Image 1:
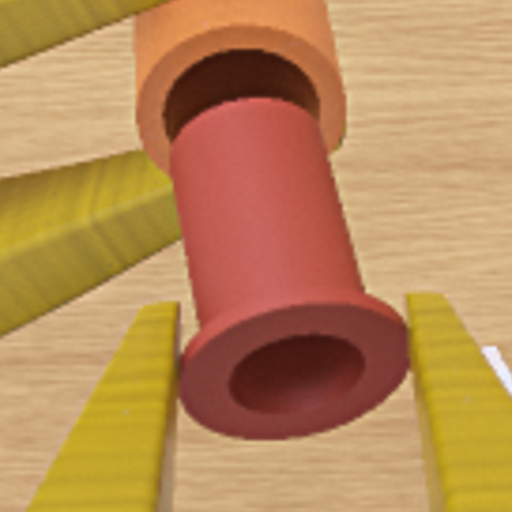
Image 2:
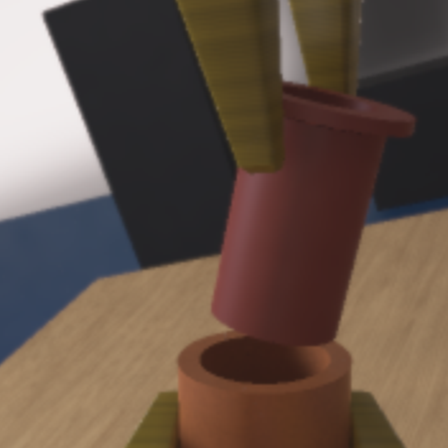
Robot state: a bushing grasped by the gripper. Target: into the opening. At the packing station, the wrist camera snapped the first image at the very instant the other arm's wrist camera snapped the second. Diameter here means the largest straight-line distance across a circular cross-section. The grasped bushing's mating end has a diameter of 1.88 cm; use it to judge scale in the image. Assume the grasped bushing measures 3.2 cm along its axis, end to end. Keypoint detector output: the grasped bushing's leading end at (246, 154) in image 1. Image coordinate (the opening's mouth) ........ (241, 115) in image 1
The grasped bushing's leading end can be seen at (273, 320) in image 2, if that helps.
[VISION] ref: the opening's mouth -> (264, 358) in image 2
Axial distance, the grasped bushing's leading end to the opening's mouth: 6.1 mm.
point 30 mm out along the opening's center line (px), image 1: (260, 277)
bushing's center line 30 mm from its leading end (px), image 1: (292, 357)
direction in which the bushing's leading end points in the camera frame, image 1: [-0.18, -0.76, 0.62]
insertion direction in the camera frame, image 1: [-0.09, -0.64, 0.76]
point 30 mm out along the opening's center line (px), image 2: (264, 156)
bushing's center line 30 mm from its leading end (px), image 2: (320, 115)
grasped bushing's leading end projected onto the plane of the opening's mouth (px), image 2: (273, 359)
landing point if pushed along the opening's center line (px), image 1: (243, 124)
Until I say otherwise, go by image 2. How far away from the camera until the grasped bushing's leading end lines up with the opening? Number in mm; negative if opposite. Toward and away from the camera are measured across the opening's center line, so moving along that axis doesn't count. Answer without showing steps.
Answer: 0
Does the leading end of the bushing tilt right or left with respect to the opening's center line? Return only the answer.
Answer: left
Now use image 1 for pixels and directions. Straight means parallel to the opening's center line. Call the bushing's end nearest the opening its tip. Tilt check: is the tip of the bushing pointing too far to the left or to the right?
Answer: left
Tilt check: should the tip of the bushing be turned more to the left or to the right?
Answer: right
